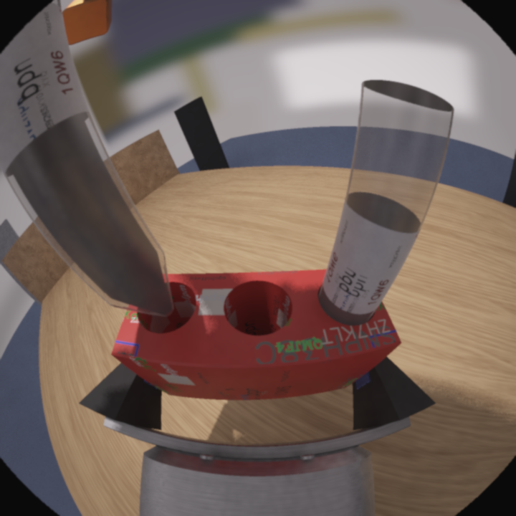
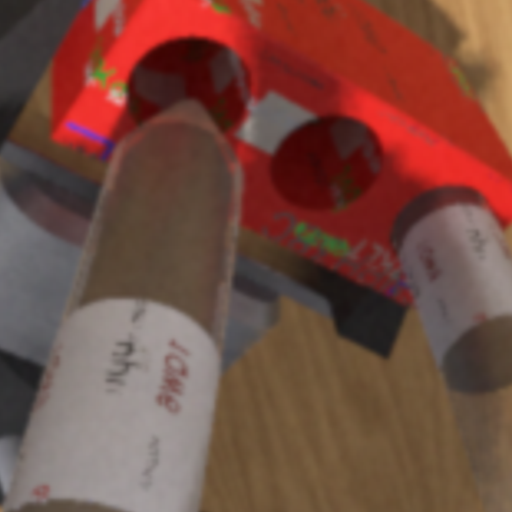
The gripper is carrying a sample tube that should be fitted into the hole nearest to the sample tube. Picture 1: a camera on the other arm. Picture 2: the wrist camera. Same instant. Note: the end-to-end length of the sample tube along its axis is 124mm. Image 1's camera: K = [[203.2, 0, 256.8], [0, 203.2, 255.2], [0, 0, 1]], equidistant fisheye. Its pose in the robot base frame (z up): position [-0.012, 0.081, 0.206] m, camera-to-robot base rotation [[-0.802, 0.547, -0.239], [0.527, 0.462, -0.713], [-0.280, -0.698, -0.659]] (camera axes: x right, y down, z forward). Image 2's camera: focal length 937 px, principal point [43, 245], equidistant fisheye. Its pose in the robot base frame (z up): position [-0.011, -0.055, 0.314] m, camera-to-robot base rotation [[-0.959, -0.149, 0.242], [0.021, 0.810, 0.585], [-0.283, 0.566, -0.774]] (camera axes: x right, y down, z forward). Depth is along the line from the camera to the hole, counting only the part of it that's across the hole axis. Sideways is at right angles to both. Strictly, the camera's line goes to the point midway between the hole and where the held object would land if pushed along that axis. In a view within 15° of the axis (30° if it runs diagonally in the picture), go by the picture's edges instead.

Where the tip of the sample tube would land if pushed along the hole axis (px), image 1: [168, 312]
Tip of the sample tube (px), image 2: [189, 112]
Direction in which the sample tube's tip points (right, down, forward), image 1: [0.19, 0.68, 0.71]
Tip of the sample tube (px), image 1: [167, 309]
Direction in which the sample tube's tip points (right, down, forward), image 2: [0.23, -0.65, 0.73]
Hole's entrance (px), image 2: [188, 91]
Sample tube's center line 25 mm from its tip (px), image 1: [123, 262]
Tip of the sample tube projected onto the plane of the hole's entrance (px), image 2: [188, 107]
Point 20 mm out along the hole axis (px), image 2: [201, 155]
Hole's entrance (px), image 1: [165, 305]
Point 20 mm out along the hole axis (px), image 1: [145, 264]
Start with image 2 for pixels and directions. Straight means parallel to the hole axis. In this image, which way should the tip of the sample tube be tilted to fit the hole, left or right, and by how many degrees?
Left, 12 degrees
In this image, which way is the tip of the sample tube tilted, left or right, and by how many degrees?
Right, 12 degrees
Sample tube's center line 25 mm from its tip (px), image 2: [172, 194]
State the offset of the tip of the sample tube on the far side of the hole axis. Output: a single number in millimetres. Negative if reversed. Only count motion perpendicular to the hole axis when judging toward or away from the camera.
3.5
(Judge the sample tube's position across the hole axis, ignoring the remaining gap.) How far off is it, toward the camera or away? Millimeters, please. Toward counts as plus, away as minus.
-3.5 mm
